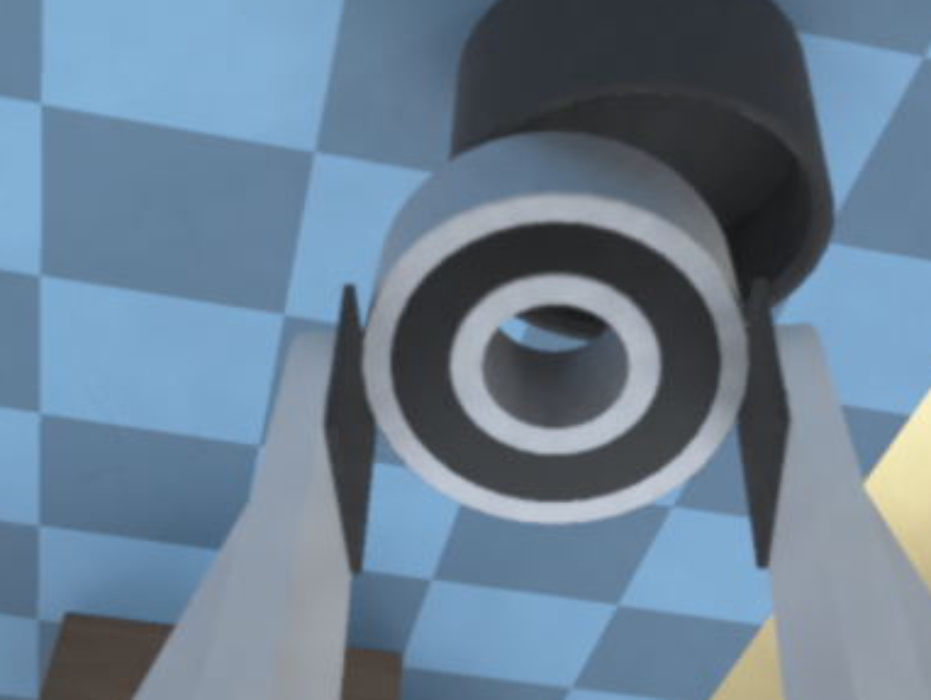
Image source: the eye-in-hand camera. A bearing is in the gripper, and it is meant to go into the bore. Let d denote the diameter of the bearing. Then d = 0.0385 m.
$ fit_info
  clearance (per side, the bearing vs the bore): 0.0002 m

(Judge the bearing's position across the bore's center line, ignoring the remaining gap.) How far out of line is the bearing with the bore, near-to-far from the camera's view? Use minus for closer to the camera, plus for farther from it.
+2.1 mm

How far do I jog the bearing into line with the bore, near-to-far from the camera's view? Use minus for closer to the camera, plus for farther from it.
-2.1 mm

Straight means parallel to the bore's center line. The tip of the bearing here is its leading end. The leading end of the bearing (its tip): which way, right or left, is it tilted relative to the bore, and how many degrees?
Left, 2°

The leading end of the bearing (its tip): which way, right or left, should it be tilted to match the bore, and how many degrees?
Right, 2°

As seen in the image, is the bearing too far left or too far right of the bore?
Too far left

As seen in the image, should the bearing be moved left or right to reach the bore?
Right

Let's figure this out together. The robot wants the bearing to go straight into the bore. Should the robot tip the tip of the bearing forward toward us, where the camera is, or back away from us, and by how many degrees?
Forward toward us, 19 degrees.

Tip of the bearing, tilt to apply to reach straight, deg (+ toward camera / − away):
19°

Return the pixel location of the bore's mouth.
[638, 225]

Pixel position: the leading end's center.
[554, 293]

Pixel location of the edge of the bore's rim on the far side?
[637, 333]

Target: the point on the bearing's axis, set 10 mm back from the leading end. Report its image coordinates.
[555, 348]

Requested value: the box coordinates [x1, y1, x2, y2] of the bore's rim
[463, 99, 813, 333]

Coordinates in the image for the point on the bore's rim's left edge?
[464, 227]

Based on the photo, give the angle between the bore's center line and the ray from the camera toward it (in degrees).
49°

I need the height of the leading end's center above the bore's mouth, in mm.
7.5 mm

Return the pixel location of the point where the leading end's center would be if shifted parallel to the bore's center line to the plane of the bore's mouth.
[554, 239]

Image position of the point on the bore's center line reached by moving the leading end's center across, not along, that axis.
[640, 279]

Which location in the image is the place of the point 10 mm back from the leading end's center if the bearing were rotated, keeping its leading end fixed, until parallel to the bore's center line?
[553, 372]
